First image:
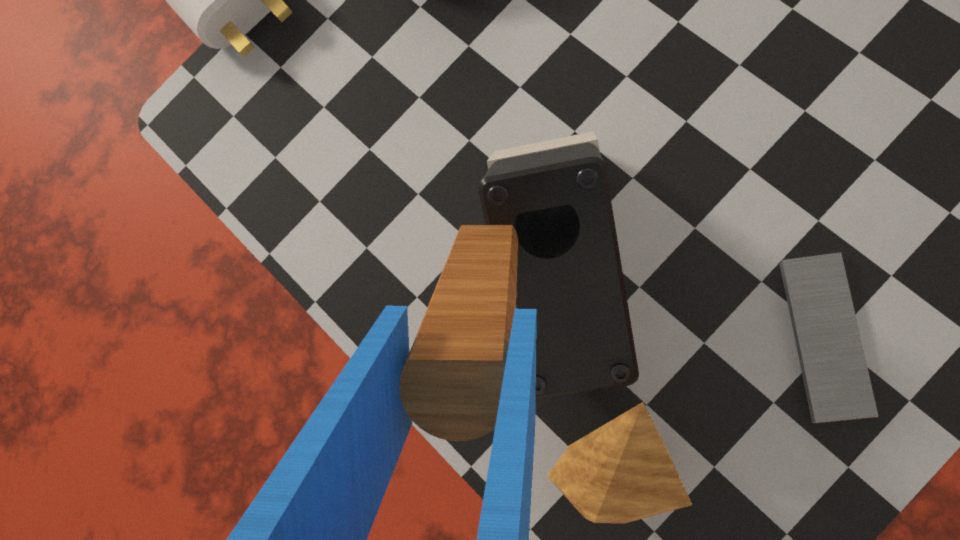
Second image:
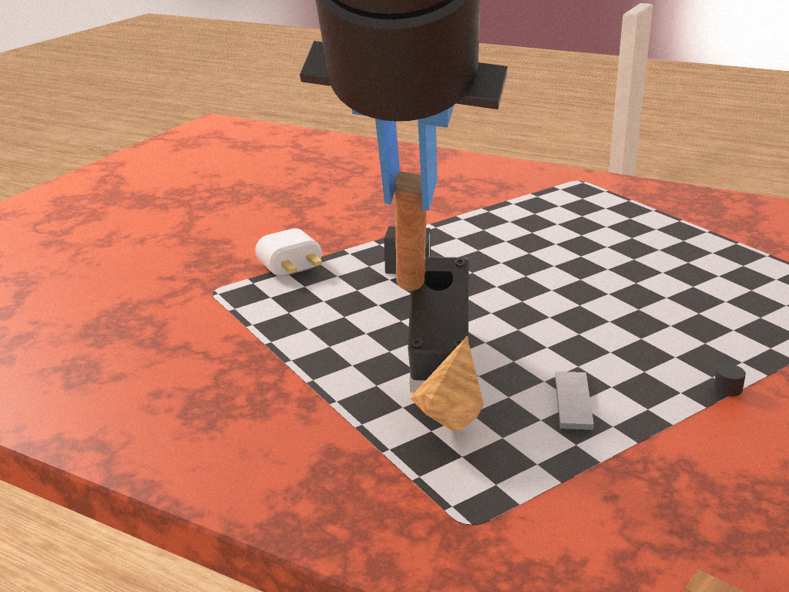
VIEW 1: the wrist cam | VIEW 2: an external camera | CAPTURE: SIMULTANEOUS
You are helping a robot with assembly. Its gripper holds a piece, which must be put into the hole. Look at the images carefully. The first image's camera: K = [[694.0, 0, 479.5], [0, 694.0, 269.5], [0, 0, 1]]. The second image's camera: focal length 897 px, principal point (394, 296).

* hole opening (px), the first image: (547, 227)
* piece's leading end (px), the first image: (487, 242)
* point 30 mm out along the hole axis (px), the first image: (545, 255)
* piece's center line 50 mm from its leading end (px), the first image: (475, 297)
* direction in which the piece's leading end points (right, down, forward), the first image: [0.06, -0.28, 0.96]
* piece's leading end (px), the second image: (410, 278)
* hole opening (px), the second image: (438, 278)
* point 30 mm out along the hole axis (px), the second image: (437, 250)
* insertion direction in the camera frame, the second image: [0.06, 0.54, 0.84]
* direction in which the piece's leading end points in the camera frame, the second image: [0.01, 0.53, 0.84]
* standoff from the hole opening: 0.1 cm
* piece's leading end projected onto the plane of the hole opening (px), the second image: (410, 279)
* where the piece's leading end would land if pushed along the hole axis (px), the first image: (487, 241)

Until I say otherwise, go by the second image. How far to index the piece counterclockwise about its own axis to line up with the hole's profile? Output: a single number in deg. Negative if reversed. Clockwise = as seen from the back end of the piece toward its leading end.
11

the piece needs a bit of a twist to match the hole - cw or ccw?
ccw

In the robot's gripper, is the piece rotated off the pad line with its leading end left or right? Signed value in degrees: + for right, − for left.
-3

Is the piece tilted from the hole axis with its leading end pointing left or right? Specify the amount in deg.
left, 3°

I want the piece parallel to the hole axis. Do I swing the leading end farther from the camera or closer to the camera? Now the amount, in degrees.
0°
